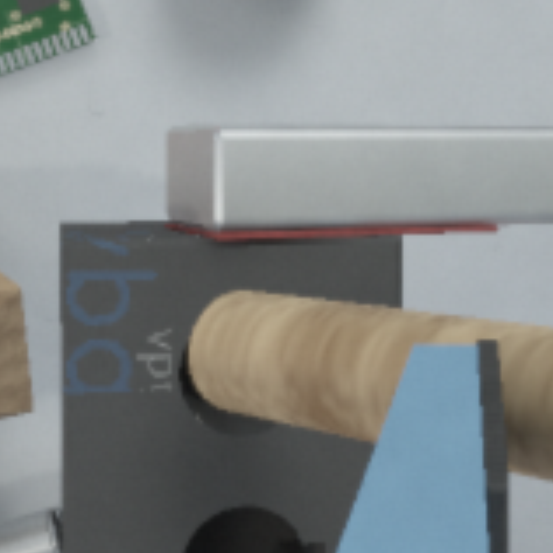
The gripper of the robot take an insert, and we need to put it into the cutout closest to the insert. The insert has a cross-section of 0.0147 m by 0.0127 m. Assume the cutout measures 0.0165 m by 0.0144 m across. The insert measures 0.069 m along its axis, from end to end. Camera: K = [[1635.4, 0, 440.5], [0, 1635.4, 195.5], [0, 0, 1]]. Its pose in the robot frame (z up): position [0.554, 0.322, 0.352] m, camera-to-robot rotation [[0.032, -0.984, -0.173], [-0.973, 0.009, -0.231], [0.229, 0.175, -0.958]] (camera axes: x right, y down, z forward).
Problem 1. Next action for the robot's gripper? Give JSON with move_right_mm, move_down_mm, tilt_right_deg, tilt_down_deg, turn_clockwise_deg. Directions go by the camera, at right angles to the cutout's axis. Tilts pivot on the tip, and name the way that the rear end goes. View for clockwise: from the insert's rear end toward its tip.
{"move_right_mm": 2.0, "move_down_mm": 4.0, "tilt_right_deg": -27, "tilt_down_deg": 0, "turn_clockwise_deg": -29}

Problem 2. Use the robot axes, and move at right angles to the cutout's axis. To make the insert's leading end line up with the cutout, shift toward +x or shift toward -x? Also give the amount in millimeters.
-x, 4 mm

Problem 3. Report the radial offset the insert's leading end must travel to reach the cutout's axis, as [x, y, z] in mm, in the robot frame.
[-4.0, -2.0, 0.6]

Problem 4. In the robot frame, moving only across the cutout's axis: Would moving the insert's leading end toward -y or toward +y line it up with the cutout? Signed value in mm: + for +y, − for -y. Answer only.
-2

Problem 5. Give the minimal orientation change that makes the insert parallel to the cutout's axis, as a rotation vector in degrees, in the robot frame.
[-27, 0, 4]
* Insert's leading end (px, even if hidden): (236, 350)
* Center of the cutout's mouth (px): (243, 372)
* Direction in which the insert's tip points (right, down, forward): [-0.65, -0.02, 0.76]
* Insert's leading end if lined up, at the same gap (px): (255, 387)
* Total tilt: 27 degrees
